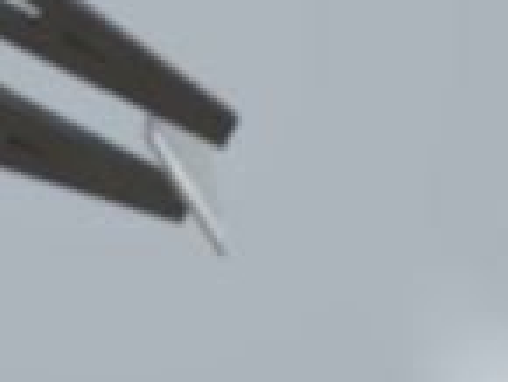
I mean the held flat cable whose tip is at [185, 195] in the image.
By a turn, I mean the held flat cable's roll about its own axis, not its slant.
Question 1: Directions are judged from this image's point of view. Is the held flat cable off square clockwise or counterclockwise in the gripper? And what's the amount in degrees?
30 degrees clockwise
